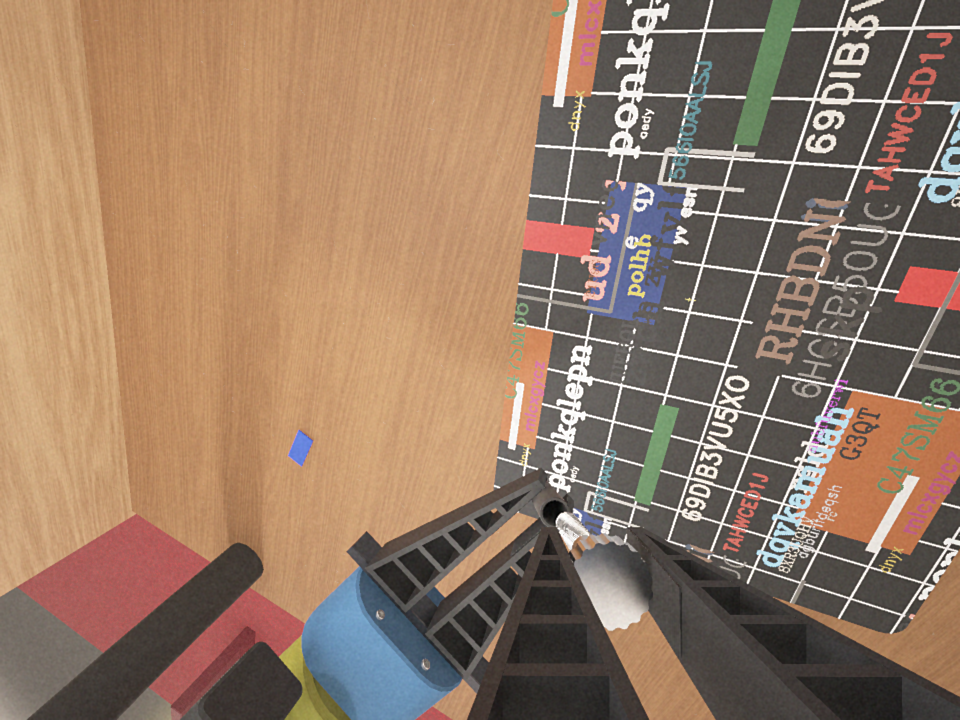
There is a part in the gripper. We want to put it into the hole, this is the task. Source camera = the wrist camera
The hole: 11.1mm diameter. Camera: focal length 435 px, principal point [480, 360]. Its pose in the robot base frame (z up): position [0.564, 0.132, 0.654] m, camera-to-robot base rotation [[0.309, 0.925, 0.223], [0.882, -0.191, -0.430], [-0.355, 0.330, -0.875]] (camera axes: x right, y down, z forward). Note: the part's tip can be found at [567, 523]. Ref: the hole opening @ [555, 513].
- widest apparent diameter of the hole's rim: 26 px
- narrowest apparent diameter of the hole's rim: 25 px
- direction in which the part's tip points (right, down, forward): [0.01, 0.10, 0.99]
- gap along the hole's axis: 5.4 mm
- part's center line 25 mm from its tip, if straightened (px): [580, 541]
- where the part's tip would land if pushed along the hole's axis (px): [564, 520]
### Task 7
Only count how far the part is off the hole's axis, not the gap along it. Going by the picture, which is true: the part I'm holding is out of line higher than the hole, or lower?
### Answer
lower
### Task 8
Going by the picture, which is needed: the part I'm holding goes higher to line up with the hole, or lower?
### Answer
higher
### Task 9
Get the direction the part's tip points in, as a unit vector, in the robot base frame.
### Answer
[0.32, -0.44, -0.84]
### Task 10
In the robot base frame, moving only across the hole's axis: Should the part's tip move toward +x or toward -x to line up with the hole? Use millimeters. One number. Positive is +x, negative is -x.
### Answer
-4.0
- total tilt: 0.0°
